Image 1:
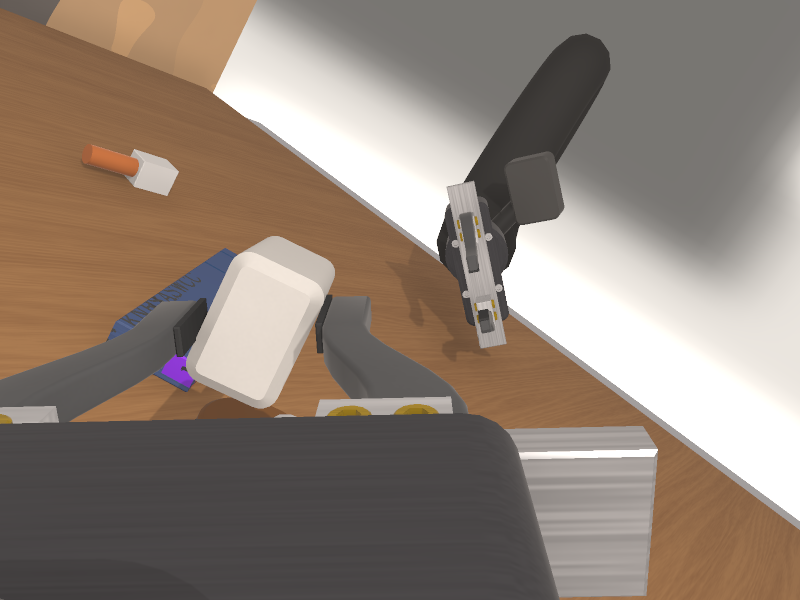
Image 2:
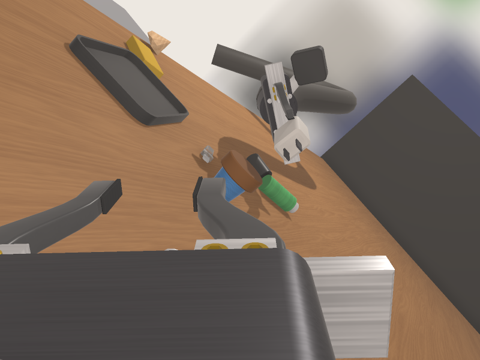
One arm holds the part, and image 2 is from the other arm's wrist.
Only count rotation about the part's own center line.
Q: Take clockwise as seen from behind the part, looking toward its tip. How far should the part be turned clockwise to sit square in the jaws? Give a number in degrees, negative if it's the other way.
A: -28
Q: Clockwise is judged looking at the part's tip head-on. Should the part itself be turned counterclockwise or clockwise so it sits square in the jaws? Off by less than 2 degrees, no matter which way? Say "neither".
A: Clockwise
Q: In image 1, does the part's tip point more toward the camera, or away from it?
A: Away
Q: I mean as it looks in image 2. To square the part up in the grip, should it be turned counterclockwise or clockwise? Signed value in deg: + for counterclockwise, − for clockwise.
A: -28
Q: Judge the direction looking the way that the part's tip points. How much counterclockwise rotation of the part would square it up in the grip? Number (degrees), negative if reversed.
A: 28
